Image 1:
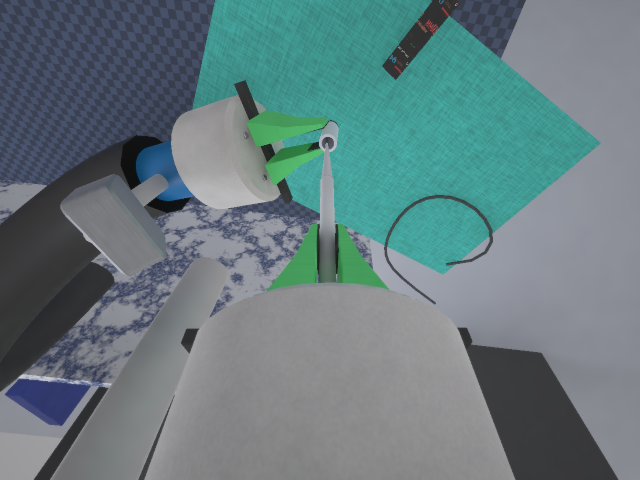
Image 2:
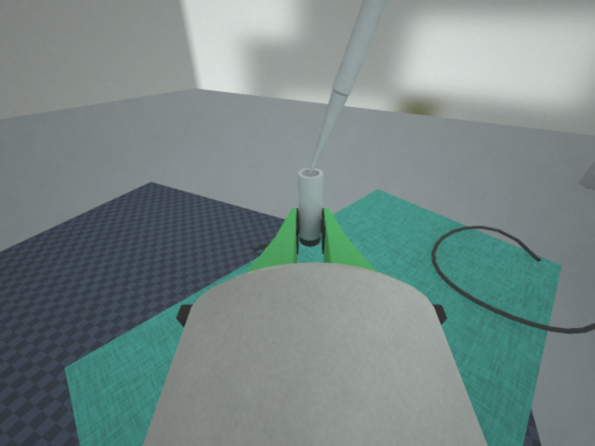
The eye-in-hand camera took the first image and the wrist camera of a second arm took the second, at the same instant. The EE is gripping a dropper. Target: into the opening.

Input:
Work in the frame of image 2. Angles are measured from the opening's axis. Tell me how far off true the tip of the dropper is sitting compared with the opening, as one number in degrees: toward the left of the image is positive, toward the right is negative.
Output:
19°
